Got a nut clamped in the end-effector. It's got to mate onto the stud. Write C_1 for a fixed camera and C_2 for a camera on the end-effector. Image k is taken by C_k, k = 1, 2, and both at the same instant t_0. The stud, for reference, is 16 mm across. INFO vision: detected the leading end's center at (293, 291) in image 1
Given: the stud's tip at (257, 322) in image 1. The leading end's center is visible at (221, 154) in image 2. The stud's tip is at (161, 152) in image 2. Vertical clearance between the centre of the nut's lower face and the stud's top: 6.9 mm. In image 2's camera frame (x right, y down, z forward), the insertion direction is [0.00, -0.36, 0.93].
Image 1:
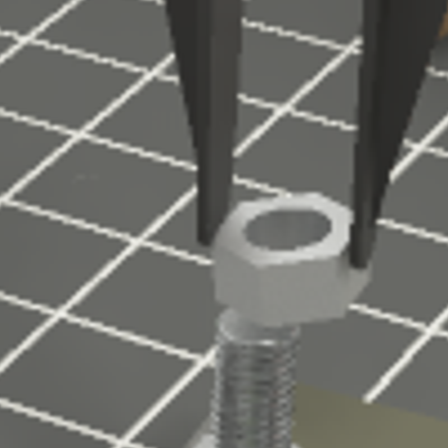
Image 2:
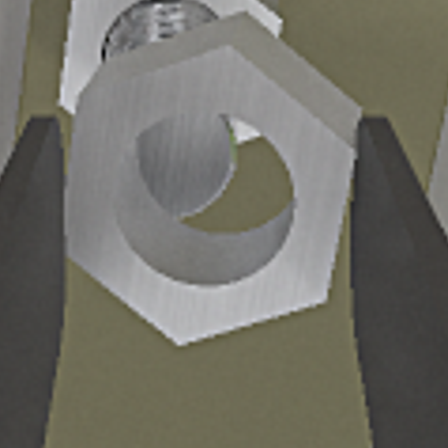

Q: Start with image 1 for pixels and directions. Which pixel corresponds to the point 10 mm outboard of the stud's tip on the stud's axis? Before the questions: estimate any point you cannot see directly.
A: (259, 277)
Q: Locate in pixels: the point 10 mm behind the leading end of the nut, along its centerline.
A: (289, 245)
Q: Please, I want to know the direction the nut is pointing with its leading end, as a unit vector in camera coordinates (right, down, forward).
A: [0.14, 0.85, 0.50]
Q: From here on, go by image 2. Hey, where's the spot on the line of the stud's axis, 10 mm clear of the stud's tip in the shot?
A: (158, 185)
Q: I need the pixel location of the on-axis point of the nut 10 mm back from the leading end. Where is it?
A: (208, 187)
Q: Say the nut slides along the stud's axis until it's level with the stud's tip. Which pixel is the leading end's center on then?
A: (220, 132)
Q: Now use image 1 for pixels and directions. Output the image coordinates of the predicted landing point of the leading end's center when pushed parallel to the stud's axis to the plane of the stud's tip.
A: (291, 321)
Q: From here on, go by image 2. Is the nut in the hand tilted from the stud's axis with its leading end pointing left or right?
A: Right
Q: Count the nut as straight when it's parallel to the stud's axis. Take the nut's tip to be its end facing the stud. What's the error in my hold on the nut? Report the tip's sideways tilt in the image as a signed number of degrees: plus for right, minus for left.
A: 7°
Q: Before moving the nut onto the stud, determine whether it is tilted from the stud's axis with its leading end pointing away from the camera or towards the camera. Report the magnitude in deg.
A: 0°
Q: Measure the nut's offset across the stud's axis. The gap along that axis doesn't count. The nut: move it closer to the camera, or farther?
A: Farther
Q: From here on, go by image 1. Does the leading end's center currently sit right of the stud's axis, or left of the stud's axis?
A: Right
